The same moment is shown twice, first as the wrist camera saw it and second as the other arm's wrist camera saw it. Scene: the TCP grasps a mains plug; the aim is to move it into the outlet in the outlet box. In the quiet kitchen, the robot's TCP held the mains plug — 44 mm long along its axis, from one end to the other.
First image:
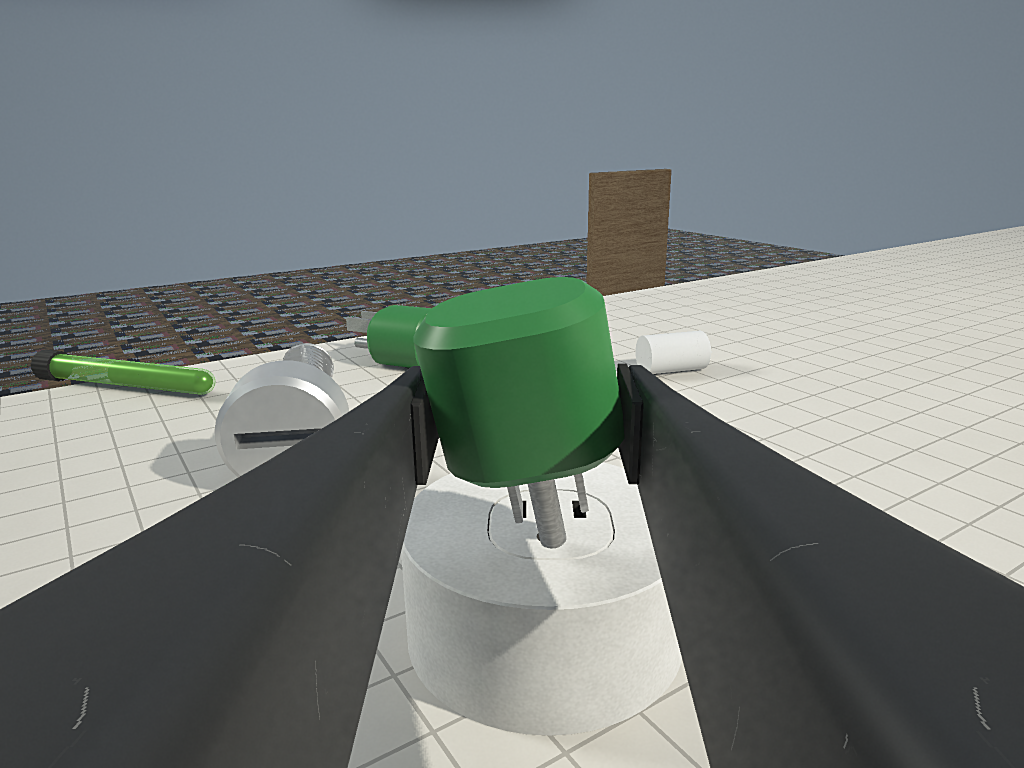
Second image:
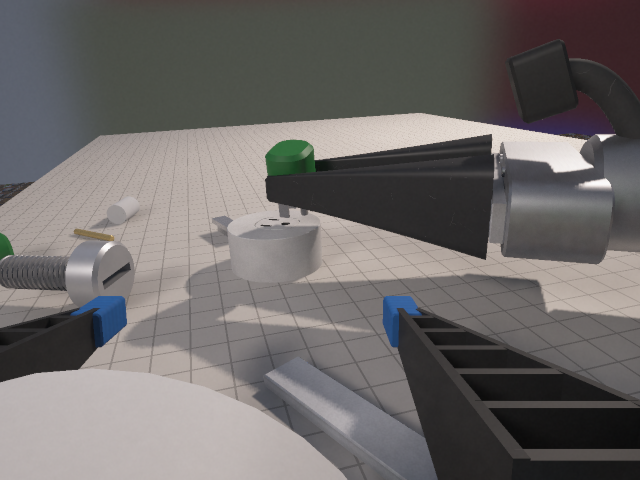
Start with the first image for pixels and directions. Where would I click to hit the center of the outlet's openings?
[550, 521]
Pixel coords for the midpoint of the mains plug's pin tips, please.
[552, 524]
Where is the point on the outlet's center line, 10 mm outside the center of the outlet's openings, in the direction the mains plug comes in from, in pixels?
[550, 478]
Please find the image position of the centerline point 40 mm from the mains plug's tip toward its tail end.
[509, 324]
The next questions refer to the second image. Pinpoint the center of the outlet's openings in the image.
[277, 223]
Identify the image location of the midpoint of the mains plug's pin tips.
[296, 213]
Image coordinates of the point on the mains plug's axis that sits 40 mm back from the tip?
[289, 154]
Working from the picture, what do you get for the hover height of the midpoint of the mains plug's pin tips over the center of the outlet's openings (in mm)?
7.4 mm
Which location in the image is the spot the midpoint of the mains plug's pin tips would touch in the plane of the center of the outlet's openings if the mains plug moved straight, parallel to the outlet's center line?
[296, 224]
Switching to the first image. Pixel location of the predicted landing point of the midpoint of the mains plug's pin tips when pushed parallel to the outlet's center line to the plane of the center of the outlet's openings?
[552, 558]
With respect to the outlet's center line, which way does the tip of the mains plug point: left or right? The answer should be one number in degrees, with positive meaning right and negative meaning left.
+11
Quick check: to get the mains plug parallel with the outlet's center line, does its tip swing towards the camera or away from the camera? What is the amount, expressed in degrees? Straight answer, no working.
Towards, 3 degrees
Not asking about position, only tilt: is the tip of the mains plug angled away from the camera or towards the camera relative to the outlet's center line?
Away
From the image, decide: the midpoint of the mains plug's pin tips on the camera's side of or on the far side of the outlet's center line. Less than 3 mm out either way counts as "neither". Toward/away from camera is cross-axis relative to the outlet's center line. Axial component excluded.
Camera's side
